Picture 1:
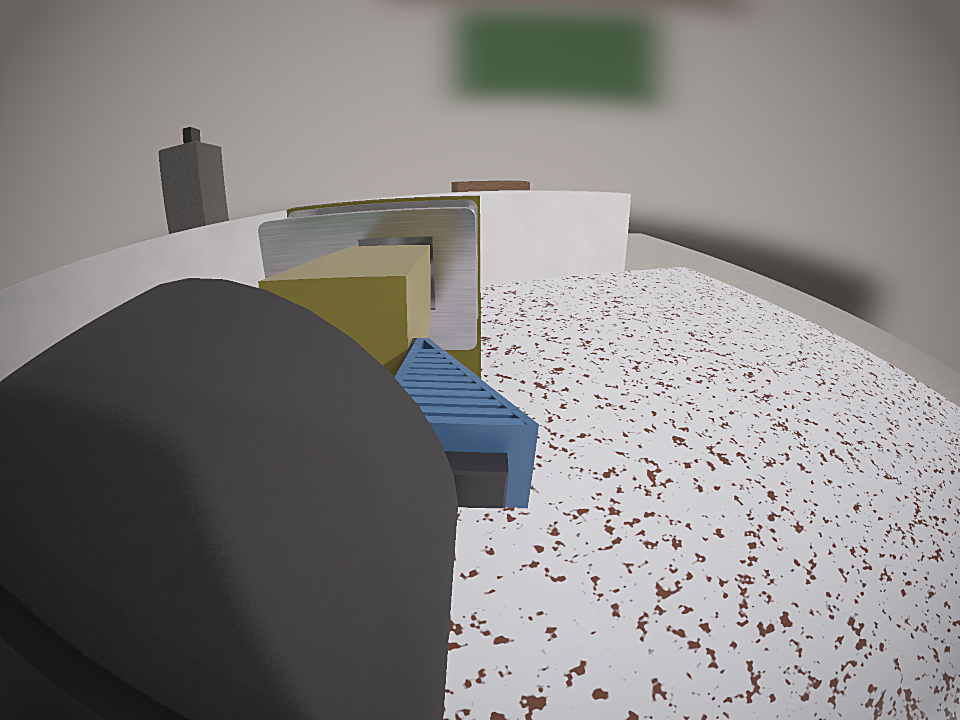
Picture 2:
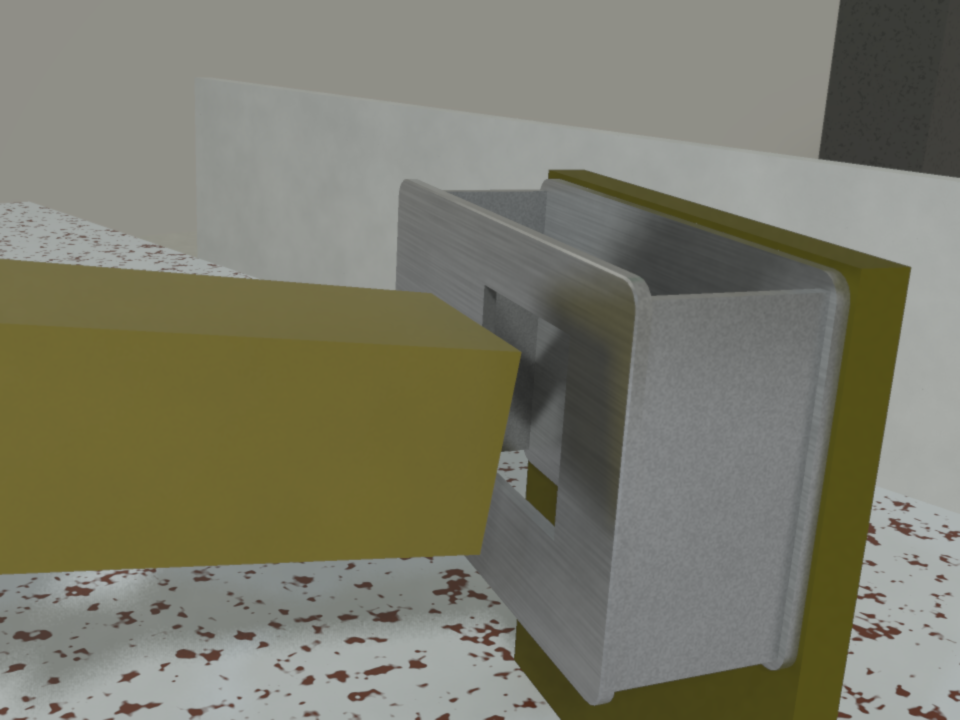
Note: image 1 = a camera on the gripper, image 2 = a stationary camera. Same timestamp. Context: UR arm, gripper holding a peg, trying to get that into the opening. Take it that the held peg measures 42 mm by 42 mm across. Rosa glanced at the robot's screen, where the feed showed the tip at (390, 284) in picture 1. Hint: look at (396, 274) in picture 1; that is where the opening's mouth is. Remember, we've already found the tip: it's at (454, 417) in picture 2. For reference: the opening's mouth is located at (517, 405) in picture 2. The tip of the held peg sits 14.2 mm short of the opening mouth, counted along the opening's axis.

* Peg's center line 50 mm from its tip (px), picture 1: (373, 305)
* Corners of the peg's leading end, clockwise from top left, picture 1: (351, 246), (430, 244), (430, 322), (354, 323)
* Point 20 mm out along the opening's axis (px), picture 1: (388, 285)
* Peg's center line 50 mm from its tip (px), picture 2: (216, 411)
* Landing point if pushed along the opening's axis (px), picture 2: (516, 411)
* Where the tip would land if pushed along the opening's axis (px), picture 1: (396, 277)

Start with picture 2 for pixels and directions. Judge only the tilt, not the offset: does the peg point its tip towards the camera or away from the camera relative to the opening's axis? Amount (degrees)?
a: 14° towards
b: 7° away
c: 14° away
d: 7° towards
b

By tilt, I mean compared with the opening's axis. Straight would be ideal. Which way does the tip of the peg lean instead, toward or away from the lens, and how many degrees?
Away from the lens, 7°

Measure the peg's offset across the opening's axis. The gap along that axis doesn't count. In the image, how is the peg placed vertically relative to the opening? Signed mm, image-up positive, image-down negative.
-1.2 mm

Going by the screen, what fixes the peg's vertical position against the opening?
Bring it higher

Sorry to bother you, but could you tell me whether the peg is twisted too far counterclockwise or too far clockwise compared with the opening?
Clockwise

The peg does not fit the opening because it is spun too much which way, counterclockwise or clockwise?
clockwise

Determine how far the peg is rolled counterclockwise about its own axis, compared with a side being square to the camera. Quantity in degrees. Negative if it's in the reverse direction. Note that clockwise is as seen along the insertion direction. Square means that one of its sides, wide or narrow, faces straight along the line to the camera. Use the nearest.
-20

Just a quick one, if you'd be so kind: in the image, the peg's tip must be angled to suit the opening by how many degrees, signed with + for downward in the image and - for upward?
-5°

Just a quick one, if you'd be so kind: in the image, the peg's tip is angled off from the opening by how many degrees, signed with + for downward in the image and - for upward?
+5°
